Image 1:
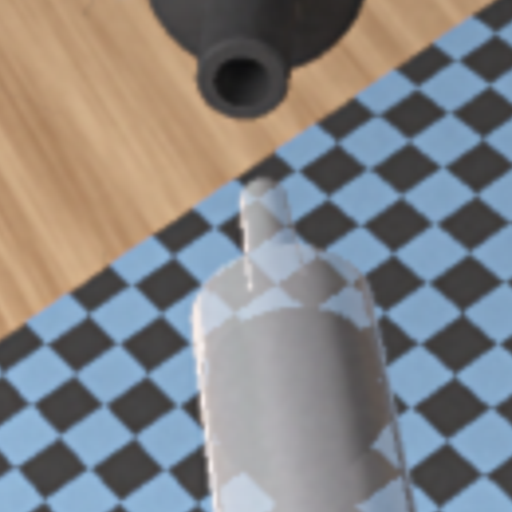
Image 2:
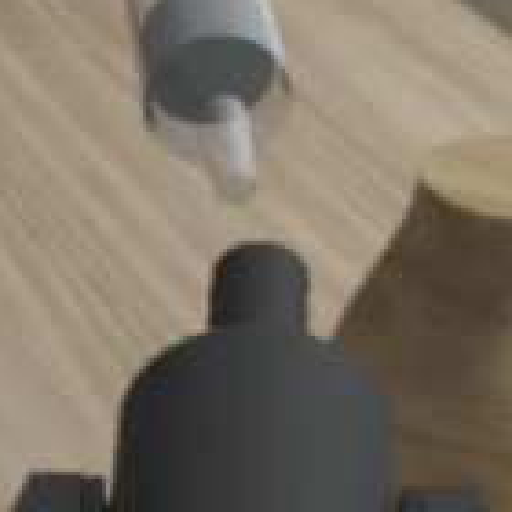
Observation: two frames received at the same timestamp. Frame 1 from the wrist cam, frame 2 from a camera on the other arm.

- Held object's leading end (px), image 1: [263, 197]
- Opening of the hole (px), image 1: [242, 82]
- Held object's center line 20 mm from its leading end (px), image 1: [288, 350]
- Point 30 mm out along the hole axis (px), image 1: [218, 281]
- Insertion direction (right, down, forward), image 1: [0.08, -0.71, 0.70]
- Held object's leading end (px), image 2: [236, 189]
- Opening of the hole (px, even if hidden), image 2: [259, 276]
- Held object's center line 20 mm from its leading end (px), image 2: [212, 79]
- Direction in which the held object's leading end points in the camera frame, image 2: [0.08, 0.69, -0.72]
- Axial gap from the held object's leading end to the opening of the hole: 15.2 mm
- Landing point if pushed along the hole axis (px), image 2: [230, 295]
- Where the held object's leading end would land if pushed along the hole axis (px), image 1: [272, 101]
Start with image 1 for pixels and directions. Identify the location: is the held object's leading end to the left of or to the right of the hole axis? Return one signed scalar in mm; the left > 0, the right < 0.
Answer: -3.0
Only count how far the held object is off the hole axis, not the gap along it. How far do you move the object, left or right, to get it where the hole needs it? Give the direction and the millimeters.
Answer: 3.0 mm left
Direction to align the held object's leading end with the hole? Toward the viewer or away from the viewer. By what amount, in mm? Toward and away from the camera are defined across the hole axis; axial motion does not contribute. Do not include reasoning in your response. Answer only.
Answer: Toward, 1.8 mm
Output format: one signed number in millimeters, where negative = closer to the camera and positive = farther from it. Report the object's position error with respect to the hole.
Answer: 1.8
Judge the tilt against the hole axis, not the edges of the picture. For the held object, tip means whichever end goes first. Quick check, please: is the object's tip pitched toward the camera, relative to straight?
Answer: Yes
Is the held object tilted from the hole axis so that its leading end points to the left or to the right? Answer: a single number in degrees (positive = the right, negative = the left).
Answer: -9.6
